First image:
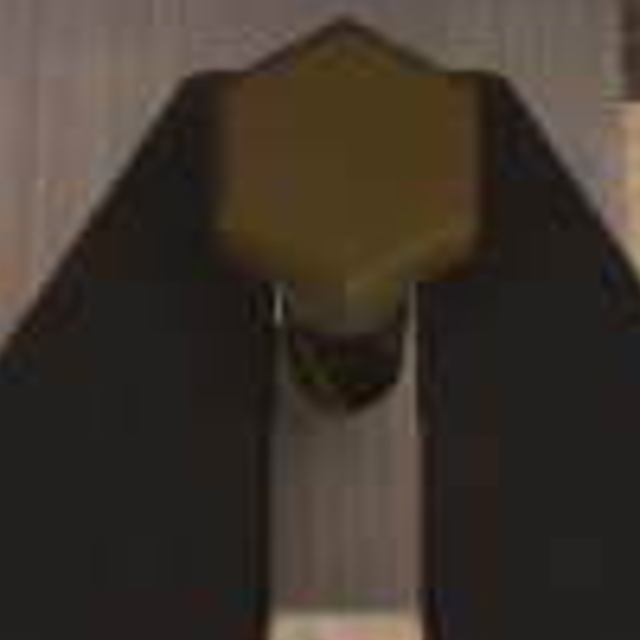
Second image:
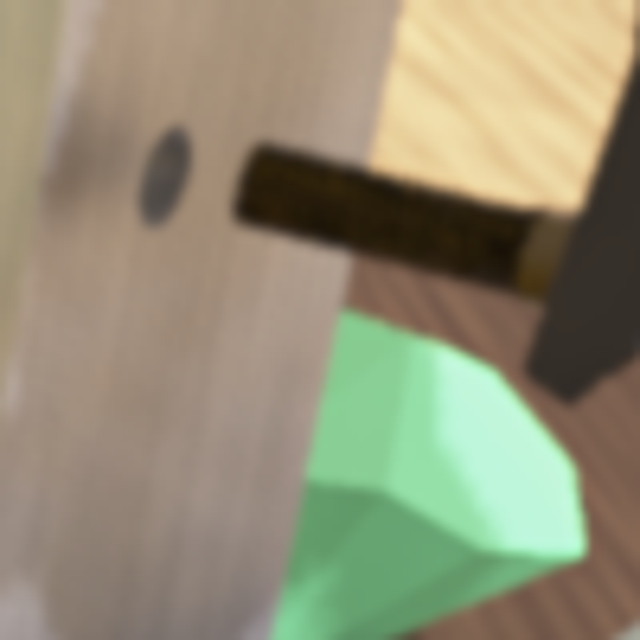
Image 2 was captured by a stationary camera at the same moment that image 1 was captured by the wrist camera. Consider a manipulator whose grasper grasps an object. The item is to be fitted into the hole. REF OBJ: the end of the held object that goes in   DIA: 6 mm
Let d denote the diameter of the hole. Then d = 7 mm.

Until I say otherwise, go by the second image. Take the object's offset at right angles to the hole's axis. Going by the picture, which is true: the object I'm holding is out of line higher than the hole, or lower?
higher

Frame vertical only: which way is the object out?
Toward the top

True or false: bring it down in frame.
True

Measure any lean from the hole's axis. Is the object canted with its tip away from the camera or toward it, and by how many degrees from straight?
Tip toward the camera, 8°

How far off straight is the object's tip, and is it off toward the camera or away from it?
8°, toward the camera

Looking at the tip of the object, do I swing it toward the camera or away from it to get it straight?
Away
